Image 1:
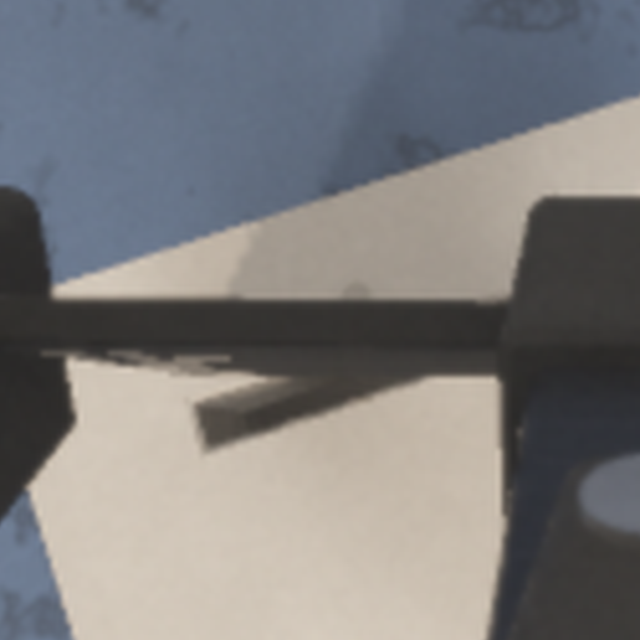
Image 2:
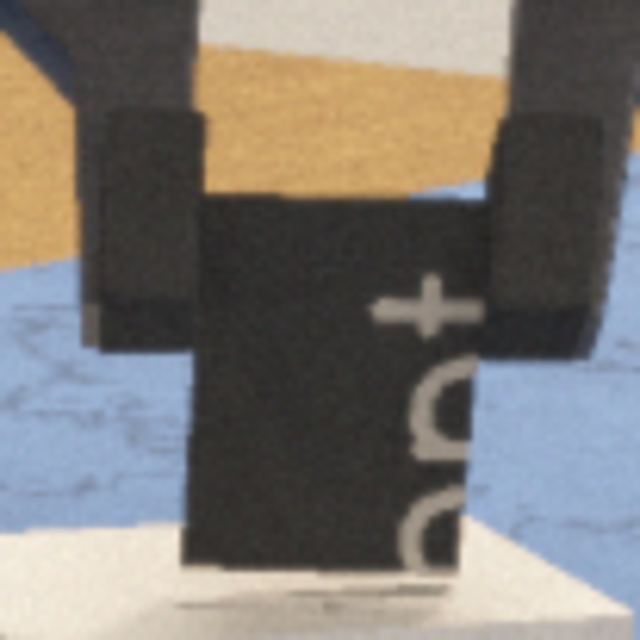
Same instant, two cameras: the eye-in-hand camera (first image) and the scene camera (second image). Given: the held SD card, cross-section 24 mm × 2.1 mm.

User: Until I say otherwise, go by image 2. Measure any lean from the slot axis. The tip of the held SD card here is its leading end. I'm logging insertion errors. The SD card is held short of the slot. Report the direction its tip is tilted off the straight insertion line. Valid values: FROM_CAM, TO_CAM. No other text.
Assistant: TO_CAM
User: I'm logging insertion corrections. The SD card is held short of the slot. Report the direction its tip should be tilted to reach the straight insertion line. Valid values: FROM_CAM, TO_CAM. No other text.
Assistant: FROM_CAM
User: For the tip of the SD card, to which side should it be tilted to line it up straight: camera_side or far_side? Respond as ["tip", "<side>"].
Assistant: ["tip", "far_side"]
